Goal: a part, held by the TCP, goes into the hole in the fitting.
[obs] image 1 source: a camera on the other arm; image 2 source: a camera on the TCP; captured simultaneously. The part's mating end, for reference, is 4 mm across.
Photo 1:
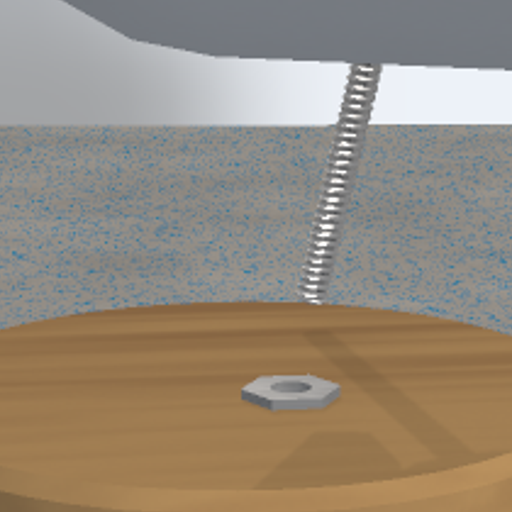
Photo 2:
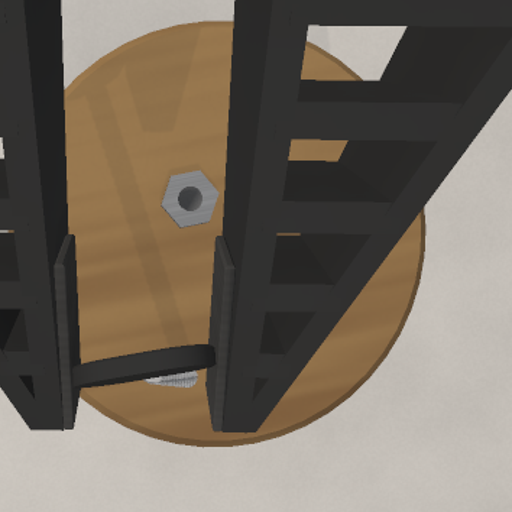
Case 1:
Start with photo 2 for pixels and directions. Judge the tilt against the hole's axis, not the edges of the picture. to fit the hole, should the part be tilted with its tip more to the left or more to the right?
left
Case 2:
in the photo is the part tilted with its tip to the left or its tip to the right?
right
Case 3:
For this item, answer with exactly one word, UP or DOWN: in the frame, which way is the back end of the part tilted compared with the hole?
UP
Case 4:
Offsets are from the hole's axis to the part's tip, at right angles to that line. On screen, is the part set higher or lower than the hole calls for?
lower
